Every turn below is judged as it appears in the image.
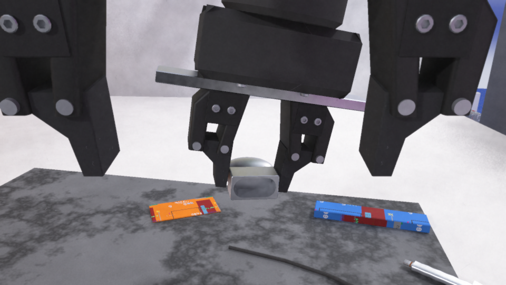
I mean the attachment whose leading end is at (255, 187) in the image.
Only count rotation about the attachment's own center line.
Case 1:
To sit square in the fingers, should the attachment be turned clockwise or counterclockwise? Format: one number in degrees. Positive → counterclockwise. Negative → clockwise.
-7

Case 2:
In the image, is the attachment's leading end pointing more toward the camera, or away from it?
toward
